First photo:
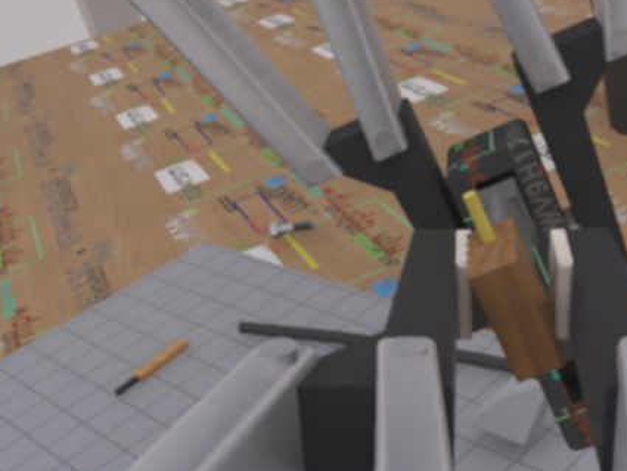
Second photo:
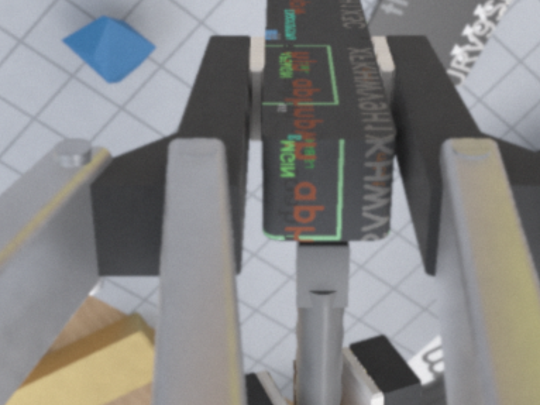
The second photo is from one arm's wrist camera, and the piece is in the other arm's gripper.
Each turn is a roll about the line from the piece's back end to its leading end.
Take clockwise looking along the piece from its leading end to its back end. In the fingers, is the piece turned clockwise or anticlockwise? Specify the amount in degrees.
23 degrees clockwise
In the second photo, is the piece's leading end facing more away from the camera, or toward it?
Toward
